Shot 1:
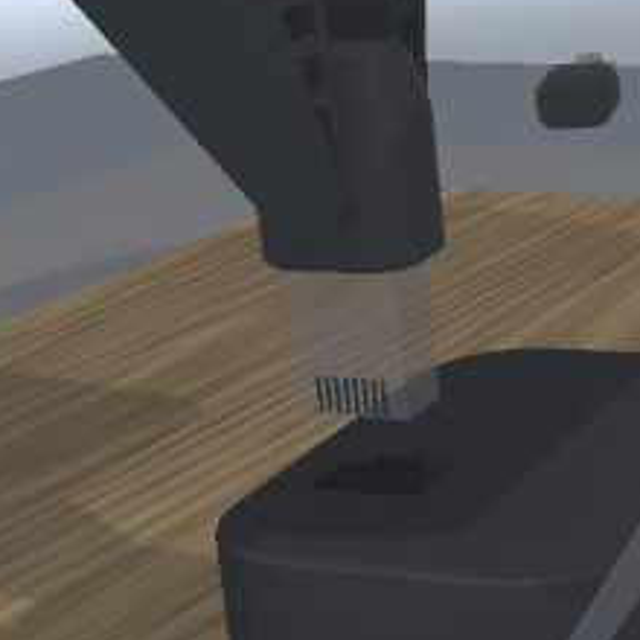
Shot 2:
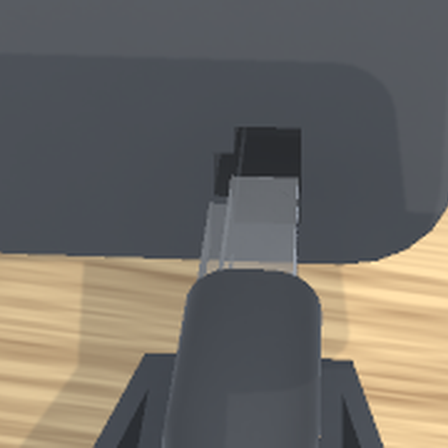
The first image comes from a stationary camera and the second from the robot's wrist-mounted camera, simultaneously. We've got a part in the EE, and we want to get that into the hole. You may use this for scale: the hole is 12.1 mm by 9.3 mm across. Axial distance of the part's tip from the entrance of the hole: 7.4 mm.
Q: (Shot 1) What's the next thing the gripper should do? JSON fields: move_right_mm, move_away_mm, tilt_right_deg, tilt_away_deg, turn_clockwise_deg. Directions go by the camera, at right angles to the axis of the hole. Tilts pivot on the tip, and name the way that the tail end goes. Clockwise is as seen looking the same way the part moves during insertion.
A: {"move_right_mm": 0.1, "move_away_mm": 0.2, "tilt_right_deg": 0, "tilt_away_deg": 0, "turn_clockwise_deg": 0}
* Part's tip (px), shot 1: (370, 406)
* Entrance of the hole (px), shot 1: (379, 478)
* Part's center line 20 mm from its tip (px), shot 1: (349, 204)
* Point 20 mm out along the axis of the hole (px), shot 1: (357, 279)
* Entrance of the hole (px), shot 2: (267, 175)
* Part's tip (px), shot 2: (264, 224)
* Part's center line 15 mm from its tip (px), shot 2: (253, 342)
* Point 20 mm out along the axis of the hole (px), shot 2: (254, 322)
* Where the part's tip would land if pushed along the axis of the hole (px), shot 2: (269, 175)
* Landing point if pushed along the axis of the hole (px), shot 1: (379, 479)
